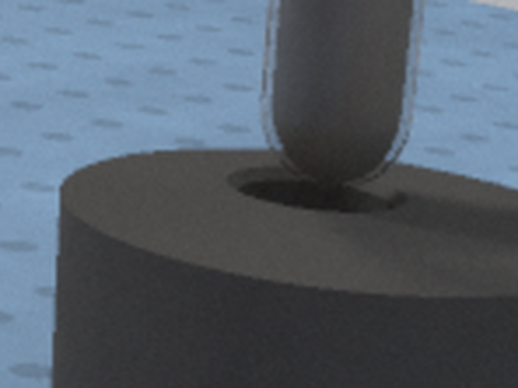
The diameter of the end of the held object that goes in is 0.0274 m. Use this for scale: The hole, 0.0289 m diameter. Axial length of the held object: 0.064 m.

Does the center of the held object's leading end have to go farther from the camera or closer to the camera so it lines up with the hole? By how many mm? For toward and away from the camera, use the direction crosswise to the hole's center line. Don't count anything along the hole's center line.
Can't tell exactly from this view: somewhere between 7 mm closer and 5 mm farther. I'd look again from closer, or from another side.
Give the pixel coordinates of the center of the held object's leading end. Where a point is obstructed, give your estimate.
(329, 185)
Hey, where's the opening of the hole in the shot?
(317, 189)
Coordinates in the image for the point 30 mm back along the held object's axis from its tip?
(345, 14)
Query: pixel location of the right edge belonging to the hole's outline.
(396, 198)
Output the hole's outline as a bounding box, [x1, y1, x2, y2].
[237, 169, 396, 209]
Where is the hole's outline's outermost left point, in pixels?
(237, 179)
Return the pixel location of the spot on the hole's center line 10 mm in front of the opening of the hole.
(322, 133)
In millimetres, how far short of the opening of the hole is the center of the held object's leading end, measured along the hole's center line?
1 mm
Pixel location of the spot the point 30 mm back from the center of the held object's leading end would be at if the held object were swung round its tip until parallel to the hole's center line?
(345, 14)
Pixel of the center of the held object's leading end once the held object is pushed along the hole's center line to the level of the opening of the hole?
(329, 192)
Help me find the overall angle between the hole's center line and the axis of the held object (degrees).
0°
